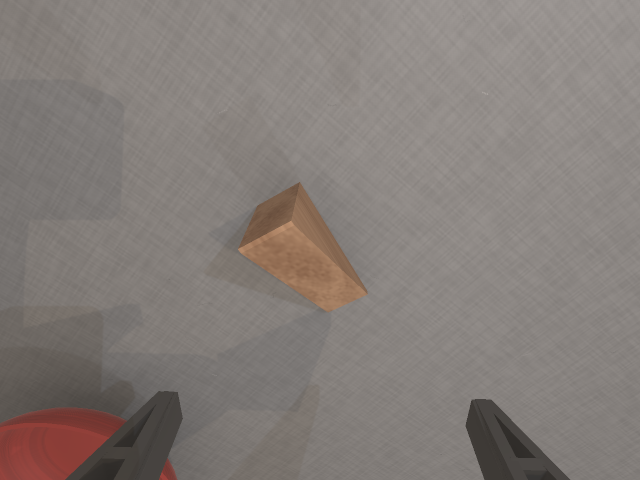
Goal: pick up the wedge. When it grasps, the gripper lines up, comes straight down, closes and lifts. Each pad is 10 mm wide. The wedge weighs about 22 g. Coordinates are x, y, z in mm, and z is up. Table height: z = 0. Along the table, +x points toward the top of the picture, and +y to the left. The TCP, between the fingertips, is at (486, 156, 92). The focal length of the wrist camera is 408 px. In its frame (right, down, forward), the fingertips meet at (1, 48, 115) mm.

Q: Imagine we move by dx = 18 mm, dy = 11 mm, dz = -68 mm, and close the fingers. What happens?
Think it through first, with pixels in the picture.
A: Open fingertips: (202, 241) and (398, 244)
Their height above the table: 23 mm
Way in: clear.
The fingers overlap it by 20 mm from their tips.
Width at the pads: 31 mm
Once gripped, the pads press on it about 10° from head-on.
Weight: about 22 g
Center of mass: (302, 249), 10 mm horizontally from the middle of where it's gripped
The pads can hold that.
Answer: It's held firmly, and lifts cleanly.

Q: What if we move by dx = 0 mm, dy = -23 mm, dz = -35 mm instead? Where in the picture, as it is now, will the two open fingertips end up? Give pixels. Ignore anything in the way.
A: (277, 328) and (503, 333)

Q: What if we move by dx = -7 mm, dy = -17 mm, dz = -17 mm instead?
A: (253, 379) and (501, 385)

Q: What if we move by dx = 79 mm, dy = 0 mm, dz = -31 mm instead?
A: (175, 98) and (479, 102)

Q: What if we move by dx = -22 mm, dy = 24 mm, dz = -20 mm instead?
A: (141, 402) and (370, 408)
